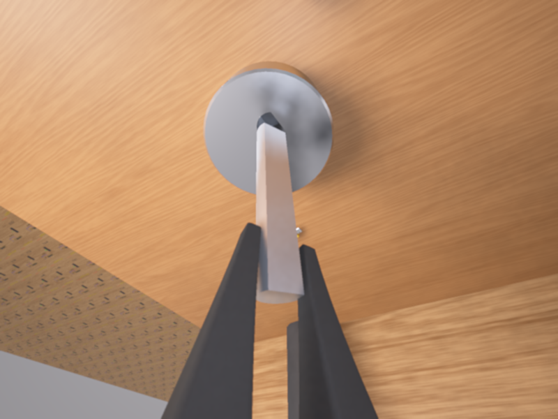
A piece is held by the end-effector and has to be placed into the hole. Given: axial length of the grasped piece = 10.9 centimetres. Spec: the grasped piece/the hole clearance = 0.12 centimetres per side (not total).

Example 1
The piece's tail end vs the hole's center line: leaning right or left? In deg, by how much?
Right, 5 degrees
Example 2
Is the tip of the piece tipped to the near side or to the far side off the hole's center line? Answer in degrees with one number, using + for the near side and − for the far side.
14
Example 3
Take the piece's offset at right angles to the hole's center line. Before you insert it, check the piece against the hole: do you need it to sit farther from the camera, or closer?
Farther
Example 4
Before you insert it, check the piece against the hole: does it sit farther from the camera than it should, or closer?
Closer
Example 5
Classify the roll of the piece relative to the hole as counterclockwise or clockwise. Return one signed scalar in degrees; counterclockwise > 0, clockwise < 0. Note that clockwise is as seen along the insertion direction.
22
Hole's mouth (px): [271, 127]
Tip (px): [271, 134]
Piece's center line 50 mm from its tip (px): [273, 188]
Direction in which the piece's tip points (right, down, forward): [-0.05, -0.79, 0.61]
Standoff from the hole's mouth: 19.1 mm
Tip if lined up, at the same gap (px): [270, 136]
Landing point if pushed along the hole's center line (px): [272, 125]
